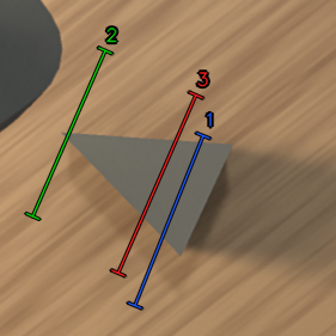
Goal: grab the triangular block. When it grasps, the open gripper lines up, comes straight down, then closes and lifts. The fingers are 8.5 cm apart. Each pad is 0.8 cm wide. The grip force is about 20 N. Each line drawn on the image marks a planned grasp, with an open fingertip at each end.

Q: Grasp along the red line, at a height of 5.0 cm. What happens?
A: The fingers miss it, and close on air.
